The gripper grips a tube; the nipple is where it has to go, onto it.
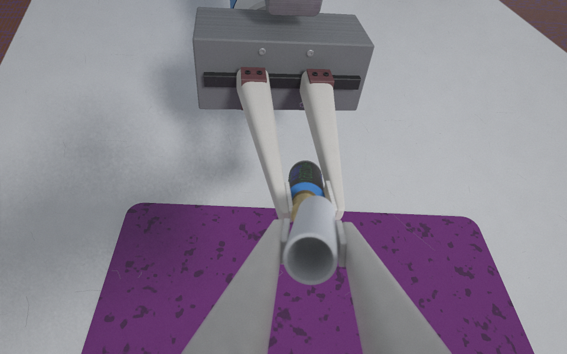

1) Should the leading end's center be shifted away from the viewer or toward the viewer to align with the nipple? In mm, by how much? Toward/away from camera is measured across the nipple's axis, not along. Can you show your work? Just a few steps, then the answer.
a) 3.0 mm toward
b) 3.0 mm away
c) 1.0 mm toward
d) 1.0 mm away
Leading end at (316,213), nipple at (305,218)
Gap along the axis ≈ 1.7 mm
Pushed straight on, it lands at (316,212)
Its miss has a component of 6.1 px toward the viewer
Scale that way ≈ 2.0 px/mm
Offset = 6.1 / 2.0 = 3.0 mm
=> b
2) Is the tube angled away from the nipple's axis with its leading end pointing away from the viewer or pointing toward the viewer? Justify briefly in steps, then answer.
Leading end at (316,213)
50 mm back along its center line: (310,253)
If it were straight, that would be at (320,266)
The difference has a component of 13.1 px toward the viewer
At about 2.76 px/mm, that's 13.1 / 2.76 = 4.7 mm
Its tail end leans asin(4.7 / 50) = 5° that way, so its leading end points away from the viewer
=> Away
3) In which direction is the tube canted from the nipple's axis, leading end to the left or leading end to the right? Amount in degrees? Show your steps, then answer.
Leading end at (316,213)
50 mm back along its center line: (310,253)
If it were straight, that would be at (320,266)
The difference has a component of 9.3 px to the left
At about 3.05 px/mm, that's 9.3 / 3.05 = 3.0 mm
Its tail end leans asin(3.0 / 50) = 3° that way, so its leading end points to the right
=> Right, 3°
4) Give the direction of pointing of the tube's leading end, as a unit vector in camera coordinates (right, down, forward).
[0.12, -0.16, 0.98]
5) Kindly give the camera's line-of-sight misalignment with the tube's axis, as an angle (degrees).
15°
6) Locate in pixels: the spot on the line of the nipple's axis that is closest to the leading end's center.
(305,219)
